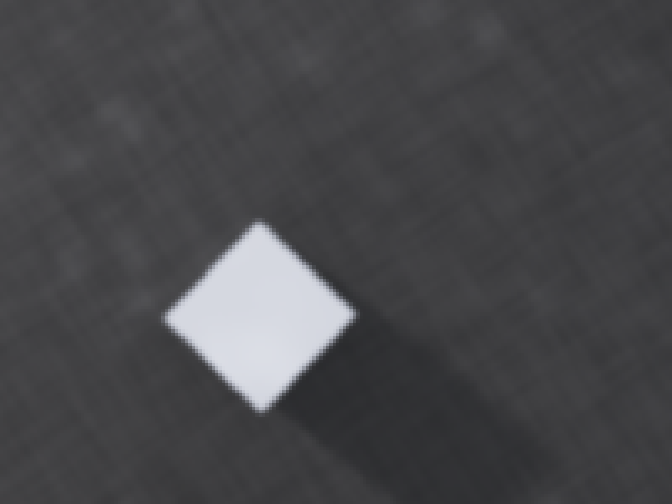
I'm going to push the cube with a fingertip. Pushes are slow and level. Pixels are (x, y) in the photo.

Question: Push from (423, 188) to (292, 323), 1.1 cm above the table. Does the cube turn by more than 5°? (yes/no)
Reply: yes
